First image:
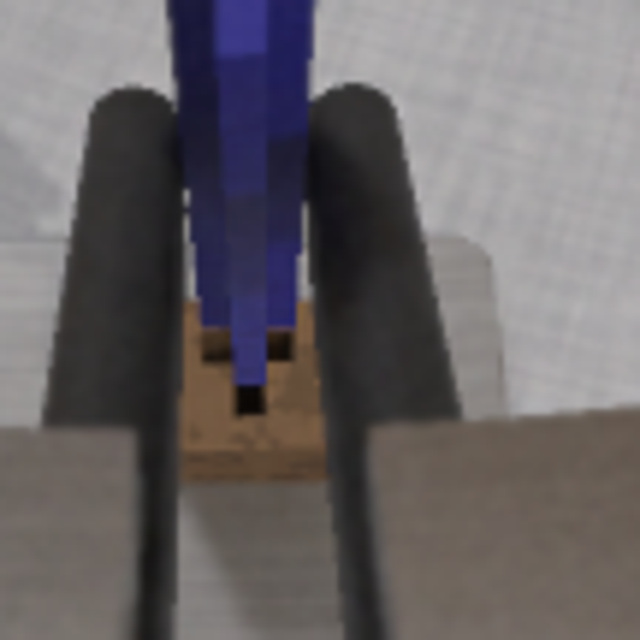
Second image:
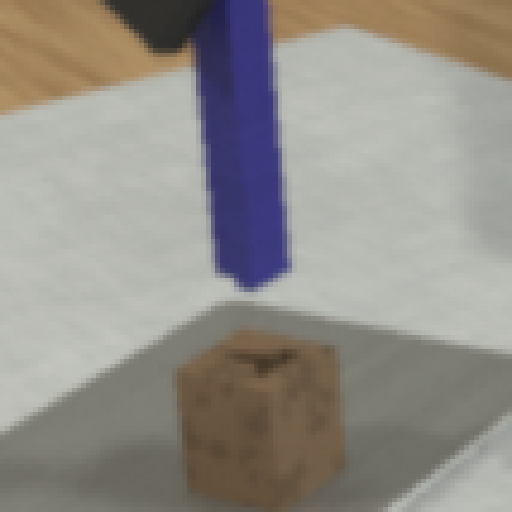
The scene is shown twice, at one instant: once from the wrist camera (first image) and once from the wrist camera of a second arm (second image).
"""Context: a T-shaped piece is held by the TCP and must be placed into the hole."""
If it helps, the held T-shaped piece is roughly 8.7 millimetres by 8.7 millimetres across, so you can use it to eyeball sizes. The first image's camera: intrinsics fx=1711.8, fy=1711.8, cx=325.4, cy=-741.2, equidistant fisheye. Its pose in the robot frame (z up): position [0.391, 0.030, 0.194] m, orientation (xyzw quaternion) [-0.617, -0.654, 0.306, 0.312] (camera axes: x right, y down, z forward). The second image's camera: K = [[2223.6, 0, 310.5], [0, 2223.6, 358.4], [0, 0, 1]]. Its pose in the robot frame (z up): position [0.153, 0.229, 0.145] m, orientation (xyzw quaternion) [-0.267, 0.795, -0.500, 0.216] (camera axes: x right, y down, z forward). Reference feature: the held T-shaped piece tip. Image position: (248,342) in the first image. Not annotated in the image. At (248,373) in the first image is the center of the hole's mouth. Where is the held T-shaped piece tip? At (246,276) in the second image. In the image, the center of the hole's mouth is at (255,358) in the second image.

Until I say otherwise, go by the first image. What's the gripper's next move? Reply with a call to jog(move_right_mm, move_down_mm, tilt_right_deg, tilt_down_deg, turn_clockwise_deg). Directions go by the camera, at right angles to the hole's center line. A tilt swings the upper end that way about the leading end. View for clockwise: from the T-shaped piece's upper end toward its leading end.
jog(-0.1, -0.1, 0, 0, 0)
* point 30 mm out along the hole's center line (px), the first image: (246,287)
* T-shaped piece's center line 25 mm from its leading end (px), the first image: (246,261)
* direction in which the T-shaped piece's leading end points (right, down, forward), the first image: [-0.03, 0.79, 0.61]
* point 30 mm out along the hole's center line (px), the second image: (236,152)
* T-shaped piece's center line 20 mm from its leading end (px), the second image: (233,136)
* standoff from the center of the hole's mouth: 12 mm
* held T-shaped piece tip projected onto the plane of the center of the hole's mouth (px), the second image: (254,358)
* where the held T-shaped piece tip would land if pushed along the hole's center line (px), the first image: (249,374)
